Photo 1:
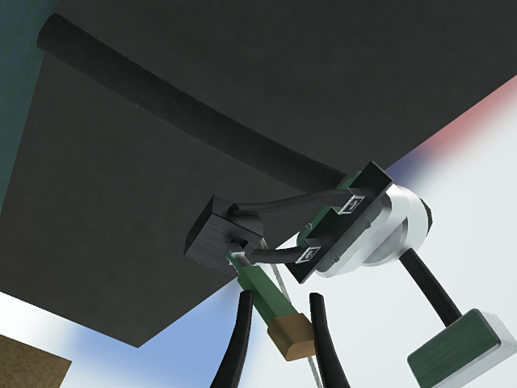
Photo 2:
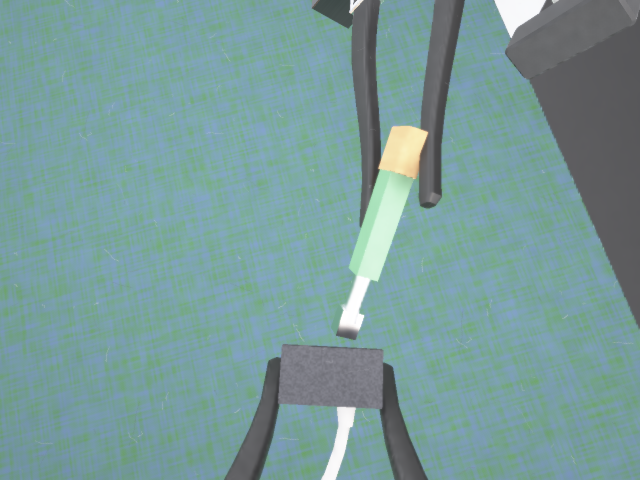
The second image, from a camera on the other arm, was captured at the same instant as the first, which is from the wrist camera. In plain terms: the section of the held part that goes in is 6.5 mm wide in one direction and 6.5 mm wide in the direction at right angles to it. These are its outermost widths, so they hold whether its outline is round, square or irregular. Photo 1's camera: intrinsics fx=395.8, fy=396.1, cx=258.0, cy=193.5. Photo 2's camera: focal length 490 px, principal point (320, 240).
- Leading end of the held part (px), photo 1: (229, 248)
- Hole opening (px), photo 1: (238, 243)
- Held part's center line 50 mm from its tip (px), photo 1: (284, 321)
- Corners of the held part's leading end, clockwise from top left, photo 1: (224, 242), (237, 242), (234, 254), (222, 255)
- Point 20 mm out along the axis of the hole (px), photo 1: (238, 273)
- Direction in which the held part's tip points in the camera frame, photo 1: [-0.46, -0.42, 0.78]
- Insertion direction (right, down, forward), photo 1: [-0.04, -0.52, 0.85]
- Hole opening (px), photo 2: (348, 347)
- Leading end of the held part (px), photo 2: (342, 334)
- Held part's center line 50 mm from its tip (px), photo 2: (395, 176)
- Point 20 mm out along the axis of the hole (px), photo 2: (350, 280)
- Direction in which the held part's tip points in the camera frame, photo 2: [-0.30, 0.94, 0.13]
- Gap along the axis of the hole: 3.9 mm
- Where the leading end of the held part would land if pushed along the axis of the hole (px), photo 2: (342, 347)
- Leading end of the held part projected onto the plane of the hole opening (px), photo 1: (230, 243)
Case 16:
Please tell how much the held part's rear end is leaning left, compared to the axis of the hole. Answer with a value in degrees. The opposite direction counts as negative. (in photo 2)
-16
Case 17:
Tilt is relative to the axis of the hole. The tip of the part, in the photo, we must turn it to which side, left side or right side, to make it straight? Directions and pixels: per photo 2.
right
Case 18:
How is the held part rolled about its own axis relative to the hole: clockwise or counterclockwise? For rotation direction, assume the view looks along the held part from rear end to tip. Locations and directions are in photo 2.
Counterclockwise
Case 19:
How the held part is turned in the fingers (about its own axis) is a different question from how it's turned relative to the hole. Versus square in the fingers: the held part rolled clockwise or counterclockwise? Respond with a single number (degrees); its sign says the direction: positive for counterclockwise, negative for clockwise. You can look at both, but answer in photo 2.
-14
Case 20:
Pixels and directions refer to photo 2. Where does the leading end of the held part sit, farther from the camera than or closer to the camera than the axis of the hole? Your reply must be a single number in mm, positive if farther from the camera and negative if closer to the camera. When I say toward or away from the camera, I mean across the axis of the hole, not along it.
3.4
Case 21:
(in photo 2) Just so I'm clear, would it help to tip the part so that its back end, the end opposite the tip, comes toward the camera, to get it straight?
No
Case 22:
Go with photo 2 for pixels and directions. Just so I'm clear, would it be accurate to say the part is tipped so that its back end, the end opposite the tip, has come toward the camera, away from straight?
Yes
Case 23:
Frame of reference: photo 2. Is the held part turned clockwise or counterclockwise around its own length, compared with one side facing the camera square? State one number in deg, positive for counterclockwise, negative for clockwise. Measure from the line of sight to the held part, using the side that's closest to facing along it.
21
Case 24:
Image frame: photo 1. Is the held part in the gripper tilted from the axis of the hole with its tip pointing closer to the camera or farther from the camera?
Farther
